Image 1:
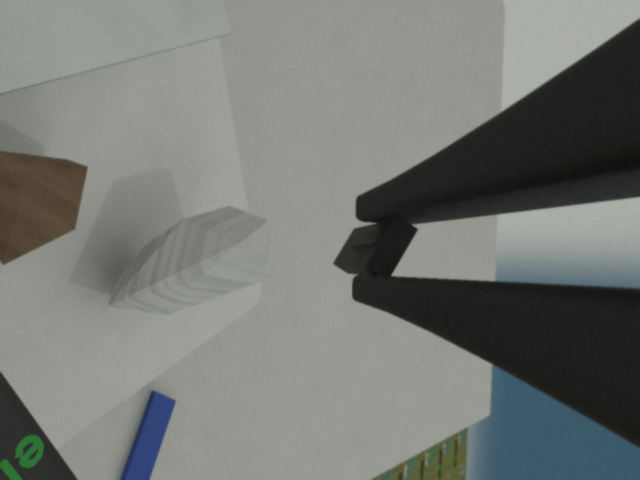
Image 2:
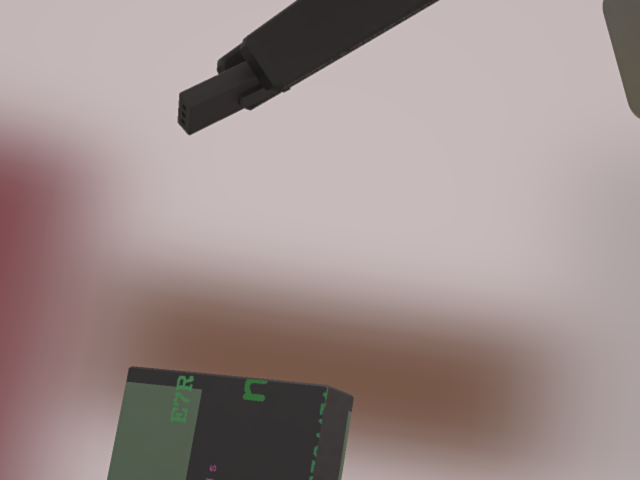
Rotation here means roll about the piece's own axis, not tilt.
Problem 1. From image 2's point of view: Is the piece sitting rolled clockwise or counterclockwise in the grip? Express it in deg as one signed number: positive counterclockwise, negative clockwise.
29
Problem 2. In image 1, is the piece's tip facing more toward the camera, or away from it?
Away
